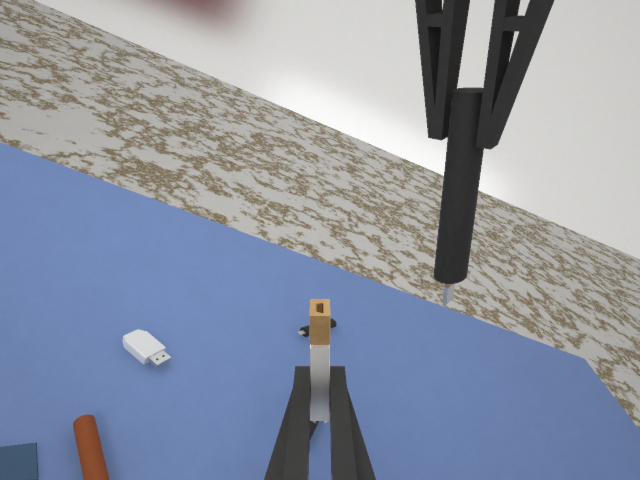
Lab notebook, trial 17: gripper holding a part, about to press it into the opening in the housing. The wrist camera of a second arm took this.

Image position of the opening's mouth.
(320, 307)

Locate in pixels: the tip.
(447, 300)

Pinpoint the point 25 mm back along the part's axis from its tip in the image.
(458, 209)

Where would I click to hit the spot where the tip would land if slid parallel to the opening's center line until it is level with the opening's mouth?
(446, 306)

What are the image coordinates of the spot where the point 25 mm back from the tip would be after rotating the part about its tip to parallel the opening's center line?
(458, 209)

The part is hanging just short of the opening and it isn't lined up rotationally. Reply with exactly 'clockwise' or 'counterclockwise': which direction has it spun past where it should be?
clockwise

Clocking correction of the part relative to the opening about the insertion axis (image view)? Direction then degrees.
CCW 37 deg

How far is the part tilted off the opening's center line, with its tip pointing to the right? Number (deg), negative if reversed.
0

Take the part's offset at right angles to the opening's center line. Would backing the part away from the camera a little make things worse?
Yes
